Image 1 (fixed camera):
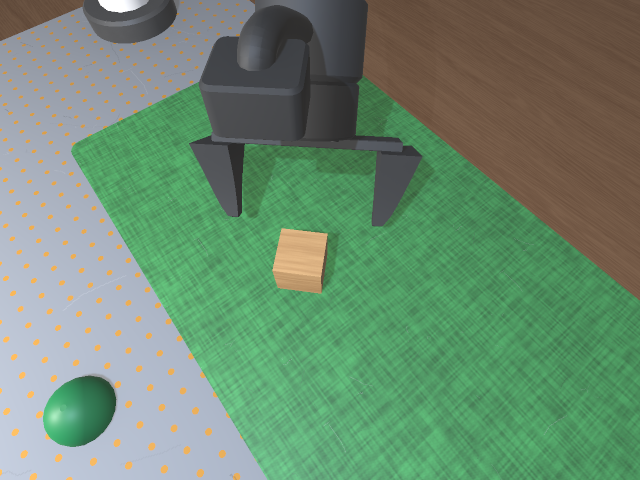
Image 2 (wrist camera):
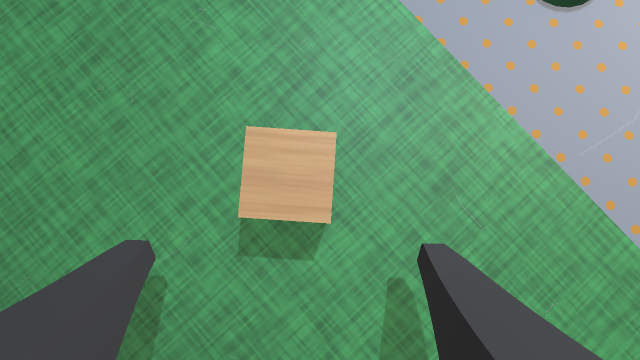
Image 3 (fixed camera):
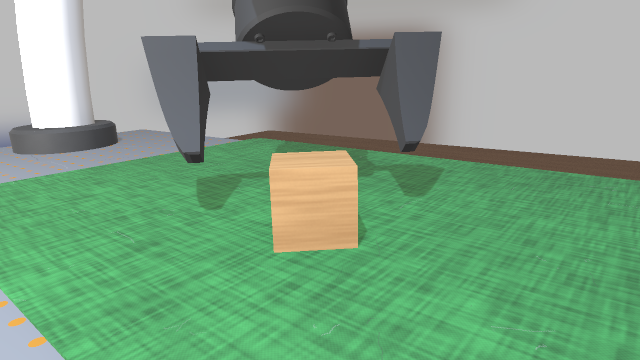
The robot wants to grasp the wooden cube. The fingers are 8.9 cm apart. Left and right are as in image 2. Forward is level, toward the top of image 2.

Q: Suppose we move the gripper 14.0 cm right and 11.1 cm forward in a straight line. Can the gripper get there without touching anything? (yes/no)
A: no
